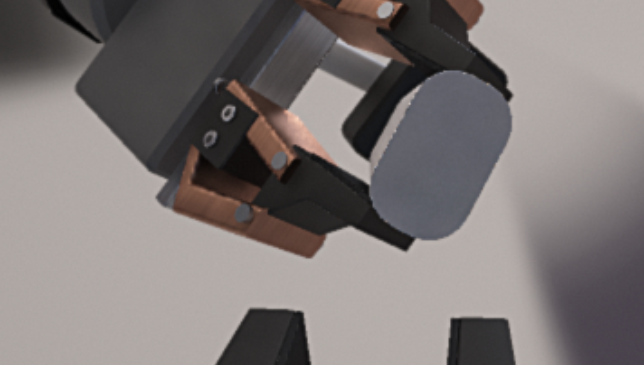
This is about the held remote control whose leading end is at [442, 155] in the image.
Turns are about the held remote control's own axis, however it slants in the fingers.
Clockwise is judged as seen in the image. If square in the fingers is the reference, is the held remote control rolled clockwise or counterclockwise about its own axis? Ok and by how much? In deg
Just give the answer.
6° counterclockwise
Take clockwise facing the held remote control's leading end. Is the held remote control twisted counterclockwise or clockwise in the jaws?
Counterclockwise
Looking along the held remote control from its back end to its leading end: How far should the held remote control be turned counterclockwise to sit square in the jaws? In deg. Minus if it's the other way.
6
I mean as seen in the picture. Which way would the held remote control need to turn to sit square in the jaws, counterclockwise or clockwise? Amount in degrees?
6° clockwise
